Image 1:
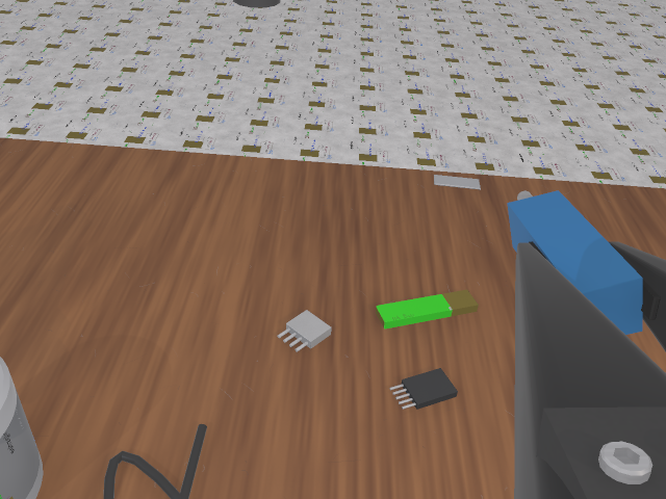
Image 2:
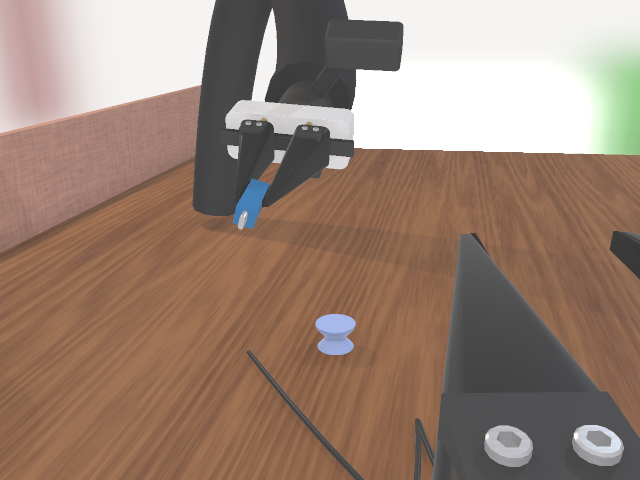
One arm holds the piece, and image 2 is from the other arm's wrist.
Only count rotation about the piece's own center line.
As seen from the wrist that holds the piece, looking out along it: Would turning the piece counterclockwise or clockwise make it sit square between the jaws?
Clockwise
